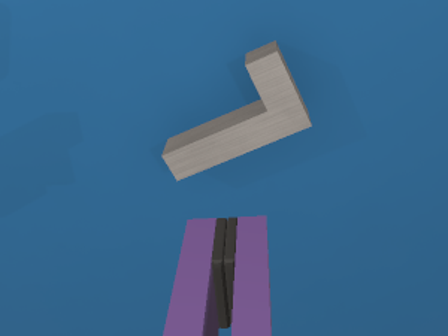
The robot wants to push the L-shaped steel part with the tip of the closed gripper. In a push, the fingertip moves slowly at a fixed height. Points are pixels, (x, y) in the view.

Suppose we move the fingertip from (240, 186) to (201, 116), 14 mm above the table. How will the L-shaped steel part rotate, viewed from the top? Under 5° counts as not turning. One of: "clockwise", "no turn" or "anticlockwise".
clockwise
